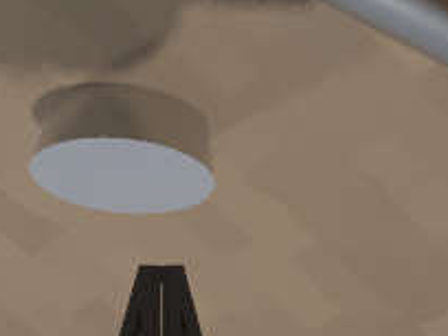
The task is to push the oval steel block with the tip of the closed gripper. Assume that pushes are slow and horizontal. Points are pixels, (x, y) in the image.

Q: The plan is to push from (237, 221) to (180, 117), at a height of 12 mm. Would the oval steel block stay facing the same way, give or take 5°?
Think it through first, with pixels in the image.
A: In the image, it goes mostly up.
The center of mass is at (125, 147). Projected to the push's height, it's at (126, 137).
The push's line passes right of the center of mass.
Pushing up, right of the center of mass, turns it counterclockwise.
Answer: No.
